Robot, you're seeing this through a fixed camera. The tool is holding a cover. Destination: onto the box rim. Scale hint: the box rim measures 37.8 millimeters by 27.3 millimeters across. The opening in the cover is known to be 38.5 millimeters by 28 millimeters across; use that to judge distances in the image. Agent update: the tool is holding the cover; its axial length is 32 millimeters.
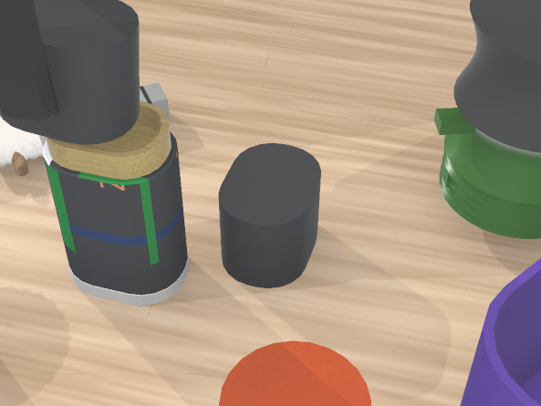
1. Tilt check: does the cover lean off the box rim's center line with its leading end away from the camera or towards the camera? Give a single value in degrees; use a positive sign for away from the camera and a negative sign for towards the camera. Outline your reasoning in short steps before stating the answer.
If it were straight, the cover would be seen about 53° from end-on
It's seen about 55° from end-on
Its back end leans 55 - 53 = 2° away from the camera, so its leading end points towards the camera
So: -2
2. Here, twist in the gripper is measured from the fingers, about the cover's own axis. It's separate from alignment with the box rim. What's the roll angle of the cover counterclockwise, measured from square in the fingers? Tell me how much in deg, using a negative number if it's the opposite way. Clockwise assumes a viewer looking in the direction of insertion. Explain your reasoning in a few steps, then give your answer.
Across its leading end, its midline runs from [6, 92] to [134, 125]
Square in the fingers, that would run from [6, 92] to [133, 125]
So it's rolled about 0°
So: 0
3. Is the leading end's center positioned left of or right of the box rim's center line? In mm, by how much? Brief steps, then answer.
Leading end at [69, 109], box rim at [106, 123]
Gap along the axis ≈ 3.2 mm
Pushed straight on, it lands at [71, 117]
Its miss has a component of 33.7 px left
Scale that way ≈ 3.34 px/mm
Offset = 33.7 / 3.34 = 10.1 mm
So: 10.1 mm left
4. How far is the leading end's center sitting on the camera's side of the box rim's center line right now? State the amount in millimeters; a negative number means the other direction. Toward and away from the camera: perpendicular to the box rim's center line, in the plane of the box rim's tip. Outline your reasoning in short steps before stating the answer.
Leading end at [69, 109], box rim at [106, 123]
Gap along the axis ≈ 3.2 mm
Pushed straight on, it lands at [71, 117]
Its miss has a component of 11.9 px away from the camera
Scale that way ≈ 2.01 px/mm
Offset = 11.9 / 2.01 = 5.9 mm
So: -5.9
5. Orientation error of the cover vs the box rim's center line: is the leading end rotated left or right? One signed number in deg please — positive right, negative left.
-6
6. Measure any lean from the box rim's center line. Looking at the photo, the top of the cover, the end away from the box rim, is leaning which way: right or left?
right
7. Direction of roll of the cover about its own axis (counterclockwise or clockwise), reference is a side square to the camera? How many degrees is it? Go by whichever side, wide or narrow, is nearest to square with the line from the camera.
28° clockwise
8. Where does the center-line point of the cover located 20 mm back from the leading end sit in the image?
[65, 52]
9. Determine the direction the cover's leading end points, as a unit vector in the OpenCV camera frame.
[-0.11, 0.74, 0.66]
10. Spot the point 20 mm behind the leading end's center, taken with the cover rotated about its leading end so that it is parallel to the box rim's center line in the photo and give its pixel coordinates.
[58, 53]
